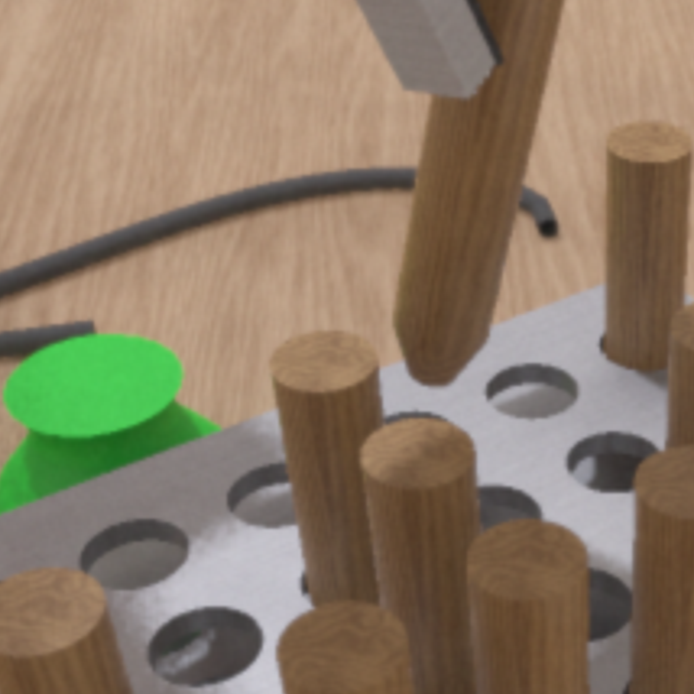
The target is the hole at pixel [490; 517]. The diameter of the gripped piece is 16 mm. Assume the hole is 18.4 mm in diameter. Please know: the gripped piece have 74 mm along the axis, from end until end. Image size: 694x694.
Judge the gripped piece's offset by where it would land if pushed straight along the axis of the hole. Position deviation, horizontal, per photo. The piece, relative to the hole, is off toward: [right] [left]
Left
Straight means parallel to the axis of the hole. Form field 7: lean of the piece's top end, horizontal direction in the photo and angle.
Right, 13°
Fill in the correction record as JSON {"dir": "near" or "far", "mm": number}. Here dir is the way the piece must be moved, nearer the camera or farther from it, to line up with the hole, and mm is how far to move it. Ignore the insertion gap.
{"dir": "near", "mm": 6}
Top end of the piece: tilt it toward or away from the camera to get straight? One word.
away
